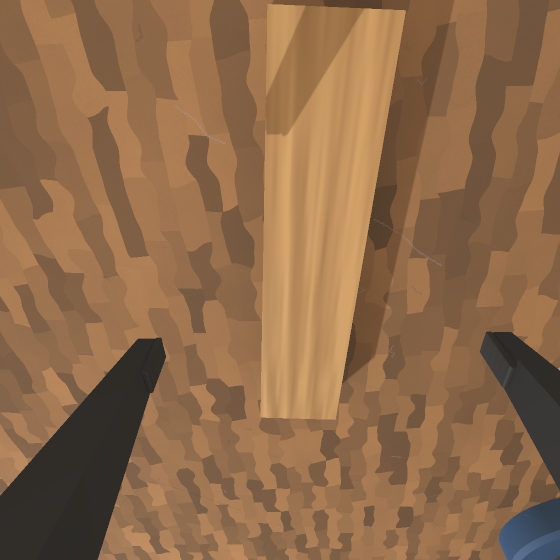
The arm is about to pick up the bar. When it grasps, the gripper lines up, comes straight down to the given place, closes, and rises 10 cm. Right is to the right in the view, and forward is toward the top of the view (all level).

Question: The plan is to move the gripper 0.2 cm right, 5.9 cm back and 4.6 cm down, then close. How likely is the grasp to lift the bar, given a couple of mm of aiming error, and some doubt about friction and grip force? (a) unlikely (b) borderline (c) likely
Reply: c

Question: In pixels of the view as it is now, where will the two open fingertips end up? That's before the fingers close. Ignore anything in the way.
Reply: (212, 376) and (411, 373)

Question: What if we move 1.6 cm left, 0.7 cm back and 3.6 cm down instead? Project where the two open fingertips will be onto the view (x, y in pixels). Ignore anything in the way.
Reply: (151, 298) and (395, 294)

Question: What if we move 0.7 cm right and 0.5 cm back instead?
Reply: (189, 360) and (500, 354)

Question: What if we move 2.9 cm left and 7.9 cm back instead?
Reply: (124, 492) and (357, 489)

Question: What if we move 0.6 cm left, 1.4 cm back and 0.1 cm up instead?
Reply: (150, 382) and (451, 377)

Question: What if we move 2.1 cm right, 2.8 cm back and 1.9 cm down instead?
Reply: (243, 369) and (495, 365)

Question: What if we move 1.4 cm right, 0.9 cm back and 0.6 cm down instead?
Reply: (214, 354) and (508, 349)
